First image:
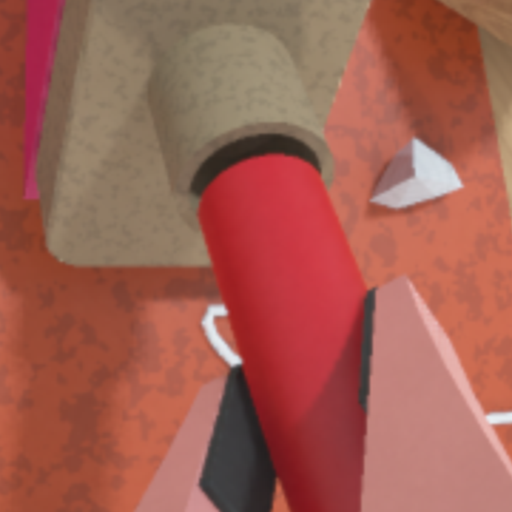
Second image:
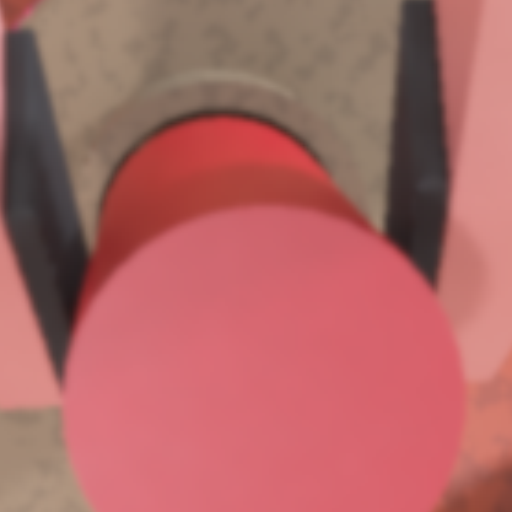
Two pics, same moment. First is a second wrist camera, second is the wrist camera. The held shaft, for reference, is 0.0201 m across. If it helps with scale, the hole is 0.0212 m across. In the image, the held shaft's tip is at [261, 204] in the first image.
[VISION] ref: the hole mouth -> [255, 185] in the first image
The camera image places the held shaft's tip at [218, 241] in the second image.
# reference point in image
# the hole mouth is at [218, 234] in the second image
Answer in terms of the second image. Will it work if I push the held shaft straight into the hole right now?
Yes. It's lined up and straight, so guide it straight in.
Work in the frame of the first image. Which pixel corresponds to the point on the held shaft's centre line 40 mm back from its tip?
[337, 413]
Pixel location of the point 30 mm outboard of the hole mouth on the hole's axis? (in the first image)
[307, 332]
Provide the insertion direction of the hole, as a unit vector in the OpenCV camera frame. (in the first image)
[-0.32, -0.64, 0.70]
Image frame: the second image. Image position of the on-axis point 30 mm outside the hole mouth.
[231, 283]
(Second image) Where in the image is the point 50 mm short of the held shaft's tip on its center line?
[246, 343]
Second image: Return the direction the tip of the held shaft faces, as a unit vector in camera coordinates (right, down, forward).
[0.05, -0.26, 0.96]
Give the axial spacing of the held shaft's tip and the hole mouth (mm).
4.2 mm
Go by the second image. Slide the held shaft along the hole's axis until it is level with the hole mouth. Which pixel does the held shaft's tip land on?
[217, 235]
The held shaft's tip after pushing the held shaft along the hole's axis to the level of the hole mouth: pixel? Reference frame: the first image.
[255, 185]
